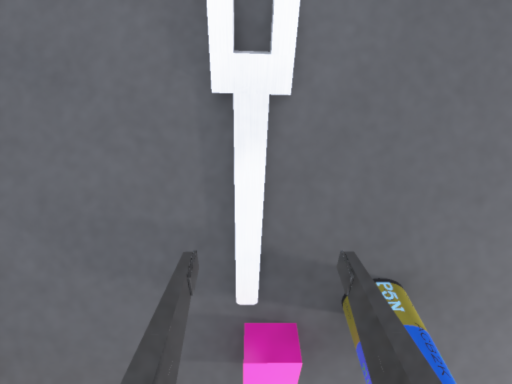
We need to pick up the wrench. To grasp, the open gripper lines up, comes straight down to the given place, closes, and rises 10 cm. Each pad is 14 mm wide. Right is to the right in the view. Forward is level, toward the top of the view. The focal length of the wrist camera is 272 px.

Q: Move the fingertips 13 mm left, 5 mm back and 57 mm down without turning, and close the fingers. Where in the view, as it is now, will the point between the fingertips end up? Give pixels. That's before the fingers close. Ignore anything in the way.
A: (247, 205)

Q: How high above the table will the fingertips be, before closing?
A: 18 mm

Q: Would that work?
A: No

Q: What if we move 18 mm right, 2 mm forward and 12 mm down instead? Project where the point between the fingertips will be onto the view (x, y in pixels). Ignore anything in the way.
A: (298, 240)

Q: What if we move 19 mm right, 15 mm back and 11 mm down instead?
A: (297, 261)

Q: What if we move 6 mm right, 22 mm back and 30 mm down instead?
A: (273, 247)

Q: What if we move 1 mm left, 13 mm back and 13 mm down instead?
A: (265, 257)

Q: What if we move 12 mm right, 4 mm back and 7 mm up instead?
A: (290, 273)

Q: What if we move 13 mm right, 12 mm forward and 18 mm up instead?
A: (299, 269)

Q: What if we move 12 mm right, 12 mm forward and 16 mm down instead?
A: (288, 222)

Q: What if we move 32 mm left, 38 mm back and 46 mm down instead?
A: (222, 247)
